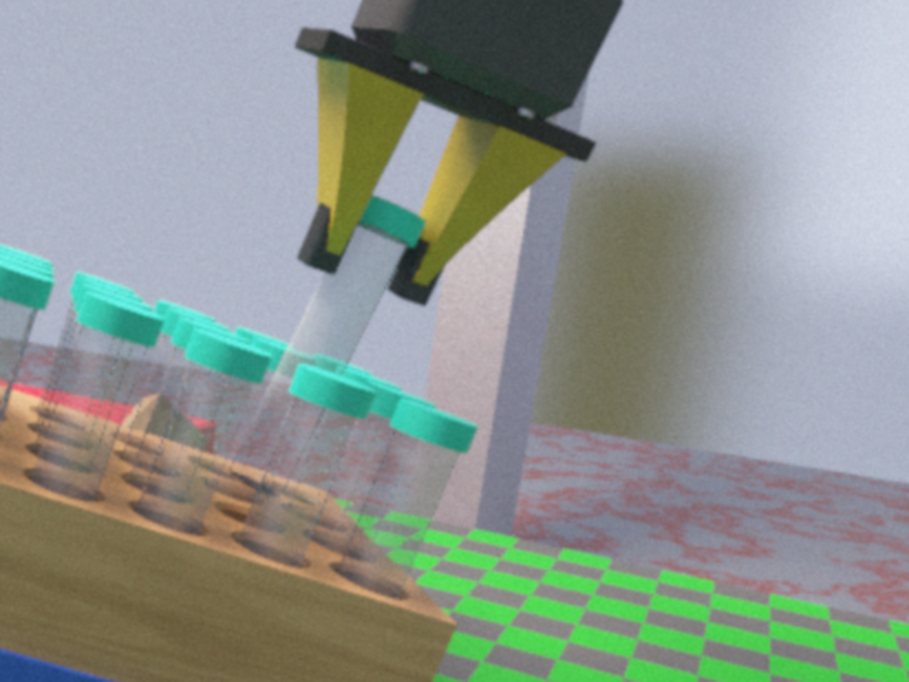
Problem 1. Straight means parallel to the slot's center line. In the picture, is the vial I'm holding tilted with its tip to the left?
Yes
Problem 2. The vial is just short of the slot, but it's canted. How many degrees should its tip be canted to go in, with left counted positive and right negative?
-5°
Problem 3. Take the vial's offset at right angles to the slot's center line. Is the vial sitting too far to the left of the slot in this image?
Yes
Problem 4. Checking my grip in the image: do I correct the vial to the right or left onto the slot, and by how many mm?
Right, 2.2 mm
